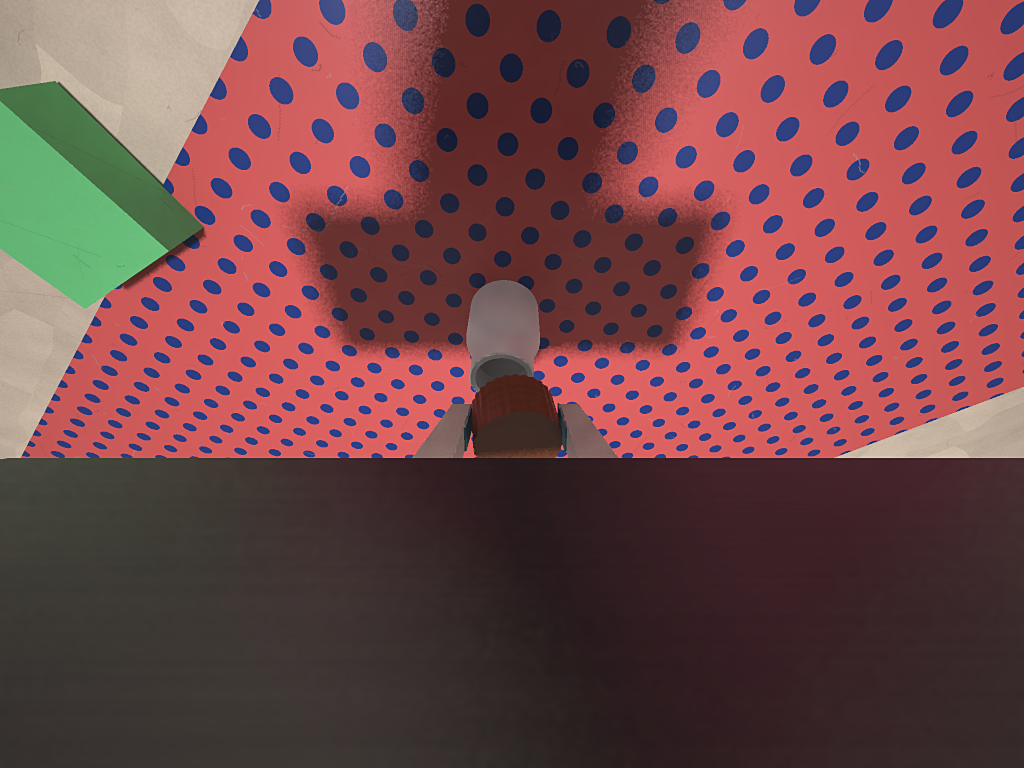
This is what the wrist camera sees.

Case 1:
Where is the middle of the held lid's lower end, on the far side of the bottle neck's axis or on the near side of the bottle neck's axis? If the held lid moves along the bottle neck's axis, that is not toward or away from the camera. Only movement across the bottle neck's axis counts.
far side

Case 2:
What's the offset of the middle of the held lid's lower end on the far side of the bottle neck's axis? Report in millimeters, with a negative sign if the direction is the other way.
4.0

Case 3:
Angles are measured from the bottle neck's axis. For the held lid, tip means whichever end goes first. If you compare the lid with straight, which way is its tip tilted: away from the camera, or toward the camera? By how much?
Away from the camera, 3 degrees

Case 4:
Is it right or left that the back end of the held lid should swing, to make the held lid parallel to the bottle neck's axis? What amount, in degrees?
left, 7°

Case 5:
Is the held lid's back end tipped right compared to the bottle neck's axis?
yes
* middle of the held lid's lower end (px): (512, 407)
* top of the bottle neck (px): (501, 379)
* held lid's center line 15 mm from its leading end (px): (517, 438)
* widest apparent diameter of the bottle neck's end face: 62 px
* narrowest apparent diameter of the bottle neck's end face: 47 px
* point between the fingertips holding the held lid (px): (515, 413)
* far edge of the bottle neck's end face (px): (501, 401)
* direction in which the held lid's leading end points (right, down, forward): [-0.12, -0.62, 0.77]
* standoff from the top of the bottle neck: 9.8 mm
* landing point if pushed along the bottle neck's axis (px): (512, 387)
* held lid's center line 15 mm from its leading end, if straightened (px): (512, 440)
